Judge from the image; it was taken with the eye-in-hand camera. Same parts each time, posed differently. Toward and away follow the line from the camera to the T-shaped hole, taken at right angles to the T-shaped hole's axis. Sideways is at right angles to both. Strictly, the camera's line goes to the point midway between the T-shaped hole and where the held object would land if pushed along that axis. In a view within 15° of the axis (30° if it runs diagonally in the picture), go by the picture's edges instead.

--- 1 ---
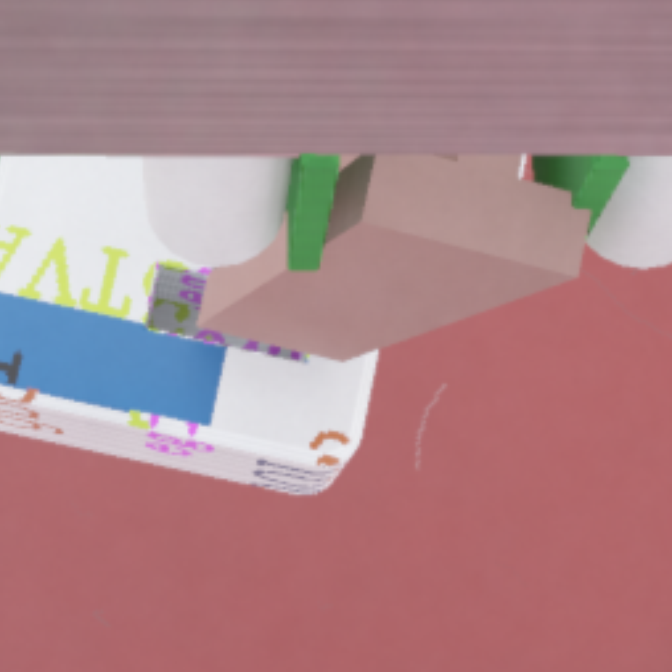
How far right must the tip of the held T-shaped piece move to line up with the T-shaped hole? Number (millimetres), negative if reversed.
-4
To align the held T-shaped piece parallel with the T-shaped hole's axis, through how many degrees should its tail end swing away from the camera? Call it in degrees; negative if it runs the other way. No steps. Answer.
5.6
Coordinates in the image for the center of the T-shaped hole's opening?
[241, 266]
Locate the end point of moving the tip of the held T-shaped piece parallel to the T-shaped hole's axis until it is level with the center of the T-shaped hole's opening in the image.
[284, 276]

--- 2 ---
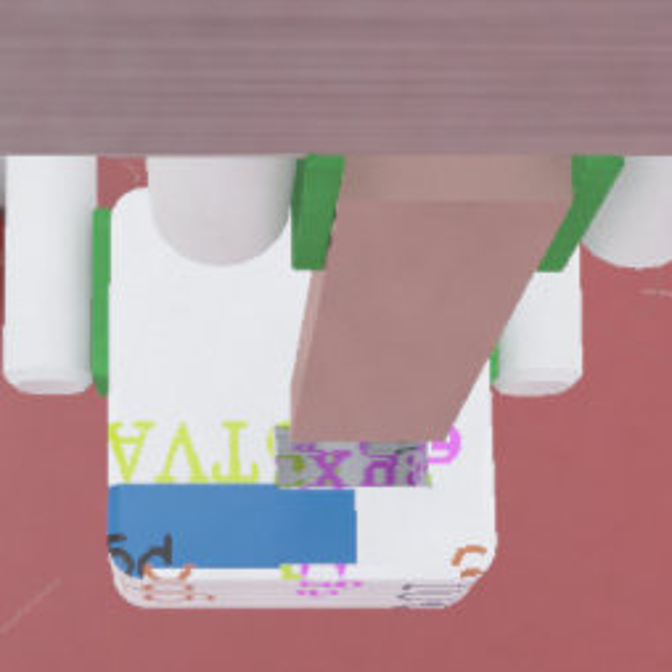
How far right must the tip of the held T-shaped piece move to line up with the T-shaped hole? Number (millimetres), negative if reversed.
0
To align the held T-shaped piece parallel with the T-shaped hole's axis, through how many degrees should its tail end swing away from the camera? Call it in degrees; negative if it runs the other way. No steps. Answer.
0.0
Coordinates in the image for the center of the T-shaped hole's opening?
[351, 412]
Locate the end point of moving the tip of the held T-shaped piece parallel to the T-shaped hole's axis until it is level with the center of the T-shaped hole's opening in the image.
[351, 412]

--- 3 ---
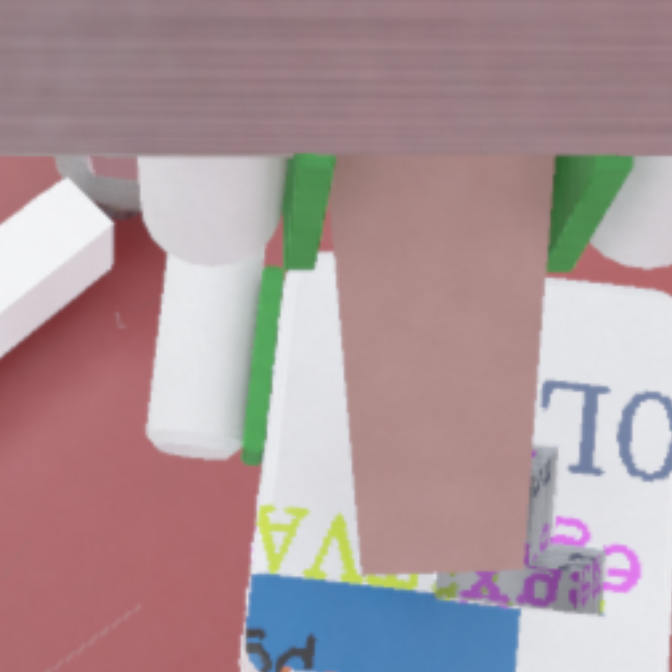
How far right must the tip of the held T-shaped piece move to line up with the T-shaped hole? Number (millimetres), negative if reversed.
9
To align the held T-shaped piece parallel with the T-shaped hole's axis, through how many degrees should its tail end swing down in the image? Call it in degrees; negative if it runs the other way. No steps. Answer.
17.8
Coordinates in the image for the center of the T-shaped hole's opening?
[524, 524]
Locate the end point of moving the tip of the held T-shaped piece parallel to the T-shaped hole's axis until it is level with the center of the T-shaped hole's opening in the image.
[431, 513]

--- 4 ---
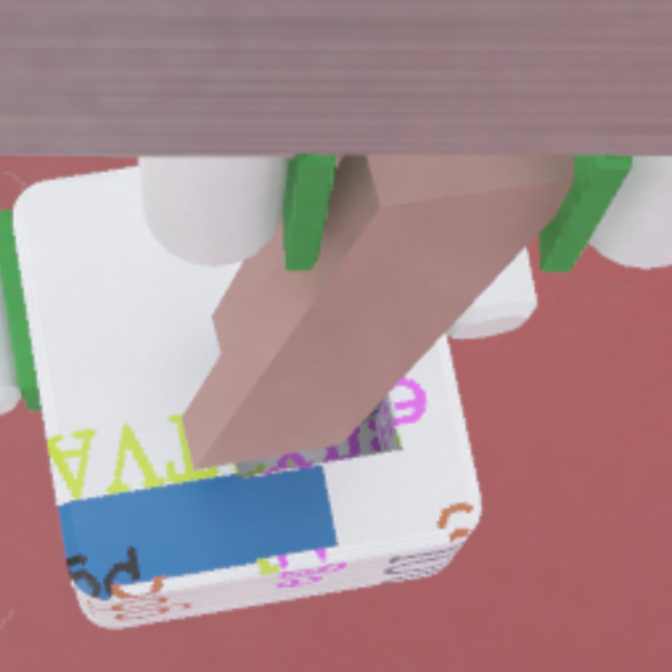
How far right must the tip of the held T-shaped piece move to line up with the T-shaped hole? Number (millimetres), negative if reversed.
5
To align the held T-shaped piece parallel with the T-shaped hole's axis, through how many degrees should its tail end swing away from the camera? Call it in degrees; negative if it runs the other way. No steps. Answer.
-4.2
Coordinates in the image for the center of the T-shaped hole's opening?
[304, 384]
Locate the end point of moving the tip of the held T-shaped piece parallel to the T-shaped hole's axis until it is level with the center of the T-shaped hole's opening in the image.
[249, 392]

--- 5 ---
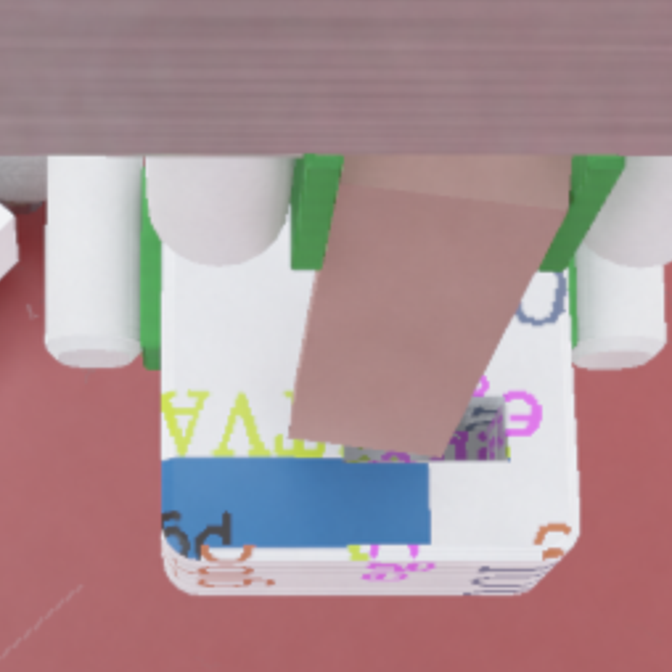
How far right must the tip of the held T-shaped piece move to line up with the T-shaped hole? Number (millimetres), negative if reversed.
5
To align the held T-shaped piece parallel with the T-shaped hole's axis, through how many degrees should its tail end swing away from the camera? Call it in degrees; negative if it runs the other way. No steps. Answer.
0.0
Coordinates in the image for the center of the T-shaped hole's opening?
[423, 381]
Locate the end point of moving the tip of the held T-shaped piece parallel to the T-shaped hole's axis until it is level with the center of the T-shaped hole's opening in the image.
[370, 380]

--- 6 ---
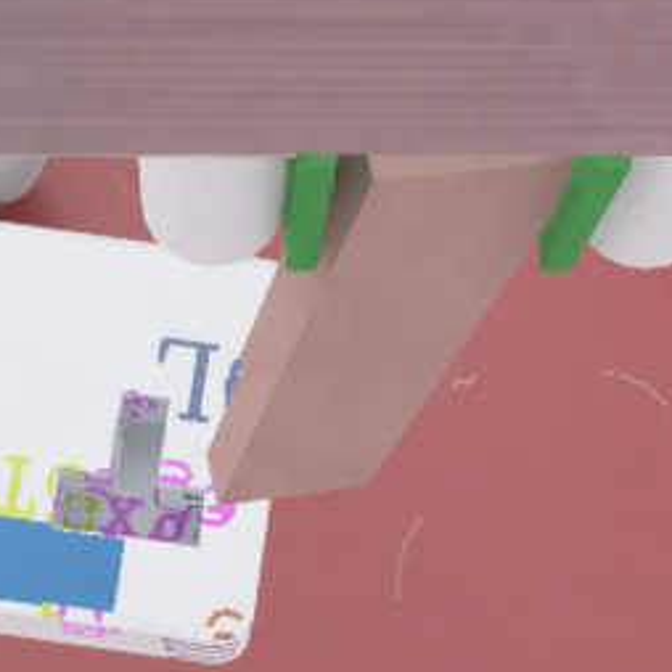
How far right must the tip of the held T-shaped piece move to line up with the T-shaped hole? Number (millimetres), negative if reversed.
-14
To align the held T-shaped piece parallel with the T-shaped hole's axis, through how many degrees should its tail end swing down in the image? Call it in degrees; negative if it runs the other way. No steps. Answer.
7.2
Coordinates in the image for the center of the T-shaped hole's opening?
[135, 464]
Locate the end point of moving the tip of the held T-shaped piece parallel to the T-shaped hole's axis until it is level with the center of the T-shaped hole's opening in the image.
[266, 479]

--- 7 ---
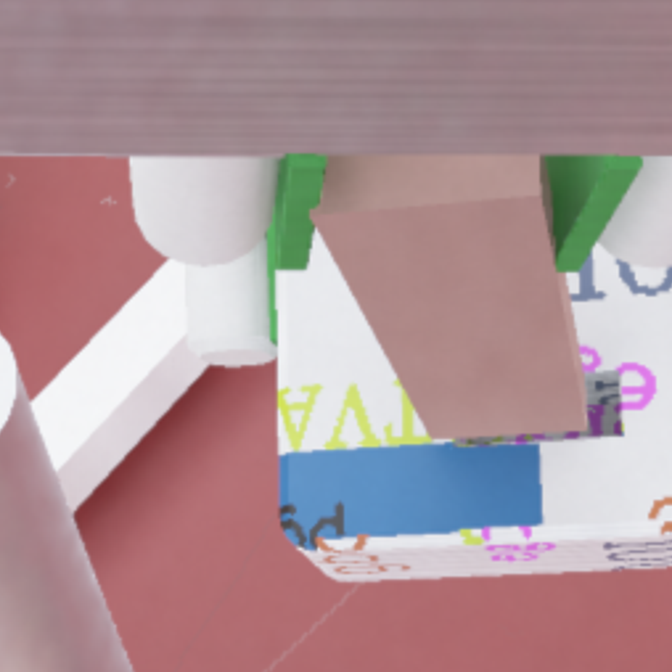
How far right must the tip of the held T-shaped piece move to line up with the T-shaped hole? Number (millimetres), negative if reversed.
3
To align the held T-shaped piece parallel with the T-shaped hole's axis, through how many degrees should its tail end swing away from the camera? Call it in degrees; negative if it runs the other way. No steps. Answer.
0.0
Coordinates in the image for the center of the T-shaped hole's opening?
[533, 360]
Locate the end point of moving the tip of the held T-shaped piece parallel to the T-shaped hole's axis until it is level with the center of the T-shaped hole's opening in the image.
[507, 367]

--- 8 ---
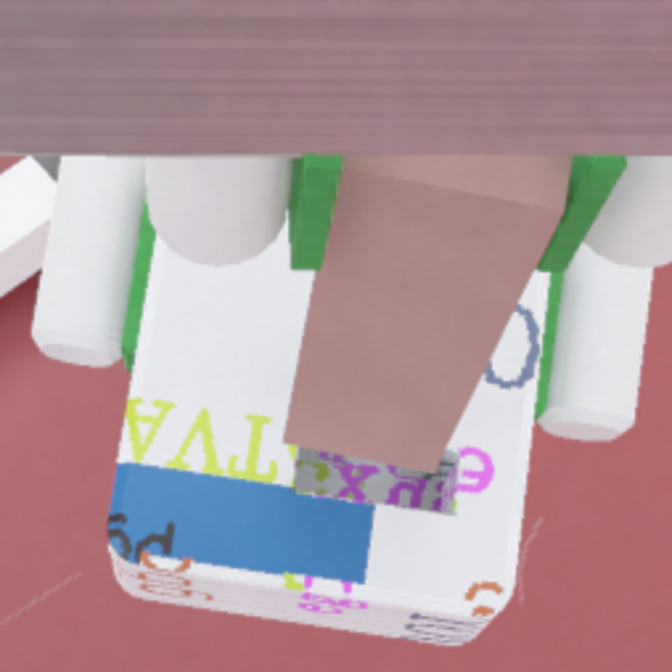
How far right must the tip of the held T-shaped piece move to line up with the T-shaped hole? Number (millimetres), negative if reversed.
2
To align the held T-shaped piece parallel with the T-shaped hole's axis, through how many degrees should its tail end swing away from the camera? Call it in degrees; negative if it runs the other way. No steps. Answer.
-1.5
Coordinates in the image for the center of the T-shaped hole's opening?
[383, 424]
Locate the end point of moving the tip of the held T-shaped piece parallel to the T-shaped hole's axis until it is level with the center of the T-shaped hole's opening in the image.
[365, 404]
